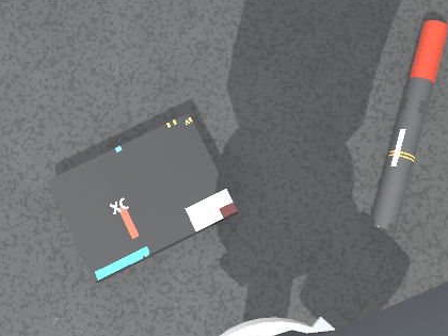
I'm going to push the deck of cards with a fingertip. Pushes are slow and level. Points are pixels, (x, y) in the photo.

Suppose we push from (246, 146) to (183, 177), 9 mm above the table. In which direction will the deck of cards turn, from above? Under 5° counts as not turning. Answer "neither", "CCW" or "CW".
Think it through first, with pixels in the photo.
In the photo, it goes mostly left.
The center of mass is at (143, 197).
The push's line passes through the center of mass.
Pushing left, through the center of mass, slides it with almost no turn.
Answer: neither
